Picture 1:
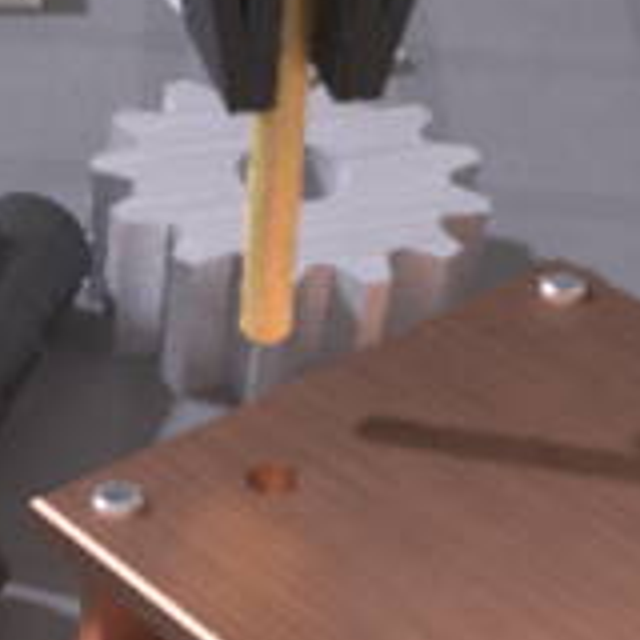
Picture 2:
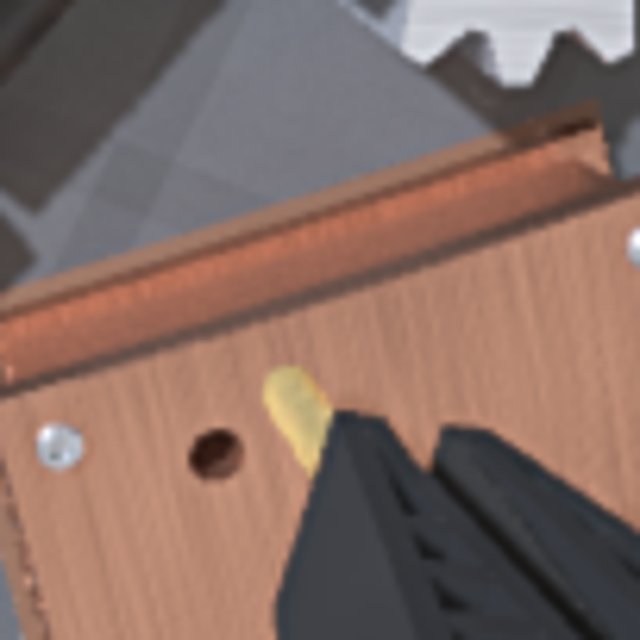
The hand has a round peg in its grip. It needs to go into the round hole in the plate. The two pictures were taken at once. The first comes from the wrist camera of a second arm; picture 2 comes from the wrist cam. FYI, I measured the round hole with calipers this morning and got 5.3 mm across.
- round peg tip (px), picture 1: [265, 333]
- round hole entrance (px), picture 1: [274, 478]
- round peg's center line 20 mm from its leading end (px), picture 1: [277, 137]
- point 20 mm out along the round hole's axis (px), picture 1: [284, 286]
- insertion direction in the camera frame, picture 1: [0.02, 0.76, 0.65]
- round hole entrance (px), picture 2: [216, 455]
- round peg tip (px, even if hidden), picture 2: [285, 386]
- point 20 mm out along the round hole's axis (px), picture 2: [274, 547]
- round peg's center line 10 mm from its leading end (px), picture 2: [317, 435]
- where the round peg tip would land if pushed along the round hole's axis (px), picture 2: [258, 352]
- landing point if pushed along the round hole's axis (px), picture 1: [261, 414]
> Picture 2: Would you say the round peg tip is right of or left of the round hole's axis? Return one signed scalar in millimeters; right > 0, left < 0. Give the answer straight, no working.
3
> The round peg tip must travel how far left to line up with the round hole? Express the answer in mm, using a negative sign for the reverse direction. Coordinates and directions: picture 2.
3
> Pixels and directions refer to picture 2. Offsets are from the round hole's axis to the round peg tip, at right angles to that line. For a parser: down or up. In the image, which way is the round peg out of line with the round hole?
up
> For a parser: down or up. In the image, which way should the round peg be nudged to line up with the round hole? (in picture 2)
down
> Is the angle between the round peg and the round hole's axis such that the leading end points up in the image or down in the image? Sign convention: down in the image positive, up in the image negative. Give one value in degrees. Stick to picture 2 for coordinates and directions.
-3
